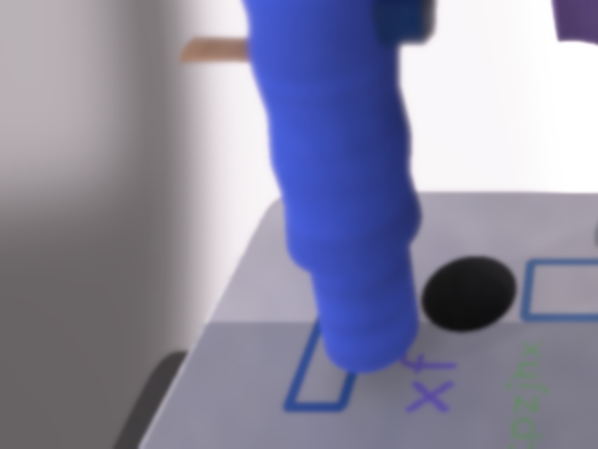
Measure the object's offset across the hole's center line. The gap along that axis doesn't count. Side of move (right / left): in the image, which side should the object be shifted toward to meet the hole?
Right

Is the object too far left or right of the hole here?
left

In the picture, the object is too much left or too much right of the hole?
Too much left

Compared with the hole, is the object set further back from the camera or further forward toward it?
Further forward
